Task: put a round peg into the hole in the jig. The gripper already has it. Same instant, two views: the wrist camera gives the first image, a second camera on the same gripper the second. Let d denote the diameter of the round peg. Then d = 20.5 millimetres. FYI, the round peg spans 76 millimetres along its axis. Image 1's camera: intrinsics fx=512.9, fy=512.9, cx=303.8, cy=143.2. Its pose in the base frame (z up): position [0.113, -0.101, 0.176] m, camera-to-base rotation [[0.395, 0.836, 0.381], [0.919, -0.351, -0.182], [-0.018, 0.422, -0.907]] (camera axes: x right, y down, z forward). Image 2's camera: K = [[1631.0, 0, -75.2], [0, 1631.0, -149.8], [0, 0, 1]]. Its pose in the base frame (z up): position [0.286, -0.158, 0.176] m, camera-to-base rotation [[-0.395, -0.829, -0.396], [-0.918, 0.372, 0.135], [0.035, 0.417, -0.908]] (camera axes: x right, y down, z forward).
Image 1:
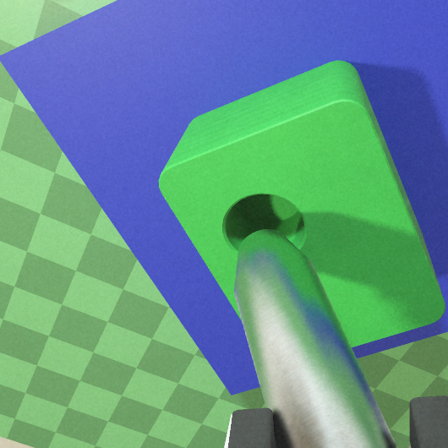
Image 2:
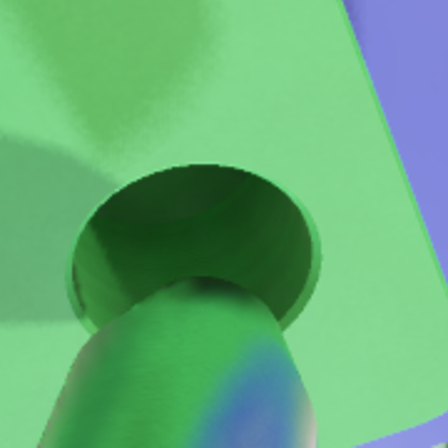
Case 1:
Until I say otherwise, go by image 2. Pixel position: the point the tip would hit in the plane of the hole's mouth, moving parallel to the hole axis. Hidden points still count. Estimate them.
[191, 275]
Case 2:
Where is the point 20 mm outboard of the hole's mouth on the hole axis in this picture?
[238, 428]
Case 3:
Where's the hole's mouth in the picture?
[193, 268]
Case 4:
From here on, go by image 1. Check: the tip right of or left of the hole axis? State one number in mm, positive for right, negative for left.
0
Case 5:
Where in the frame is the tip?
[262, 247]
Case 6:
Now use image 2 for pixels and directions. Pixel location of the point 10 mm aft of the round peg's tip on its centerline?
[192, 406]
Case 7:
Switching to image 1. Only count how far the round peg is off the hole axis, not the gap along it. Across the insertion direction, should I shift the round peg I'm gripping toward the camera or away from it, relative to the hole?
I should shift it away from the camera.
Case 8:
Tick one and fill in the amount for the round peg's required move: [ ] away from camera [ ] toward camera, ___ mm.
Away from camera, 1 mm
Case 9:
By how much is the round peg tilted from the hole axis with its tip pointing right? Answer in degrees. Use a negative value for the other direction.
-21
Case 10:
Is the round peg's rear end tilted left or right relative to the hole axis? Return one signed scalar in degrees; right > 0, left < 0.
21
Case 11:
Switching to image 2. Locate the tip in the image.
[210, 343]
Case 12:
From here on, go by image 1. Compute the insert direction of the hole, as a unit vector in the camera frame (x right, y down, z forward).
[0.02, -0.42, 0.91]
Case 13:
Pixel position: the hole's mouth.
[264, 230]
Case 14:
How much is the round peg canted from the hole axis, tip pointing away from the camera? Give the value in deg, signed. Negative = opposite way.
-7
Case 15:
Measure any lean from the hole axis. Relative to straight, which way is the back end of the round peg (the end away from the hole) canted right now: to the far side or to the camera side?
Far side
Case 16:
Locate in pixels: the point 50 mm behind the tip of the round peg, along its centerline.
[330, 433]
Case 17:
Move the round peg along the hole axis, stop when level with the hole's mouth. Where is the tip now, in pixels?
[265, 227]
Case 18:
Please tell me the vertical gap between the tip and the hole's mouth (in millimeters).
9 mm
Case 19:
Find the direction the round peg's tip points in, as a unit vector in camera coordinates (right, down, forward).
[-0.32, -0.54, 0.77]
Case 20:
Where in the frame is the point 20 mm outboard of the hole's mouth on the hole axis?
[257, 276]
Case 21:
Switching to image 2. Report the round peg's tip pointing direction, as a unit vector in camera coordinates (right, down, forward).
[0.31, -0.24, 0.92]
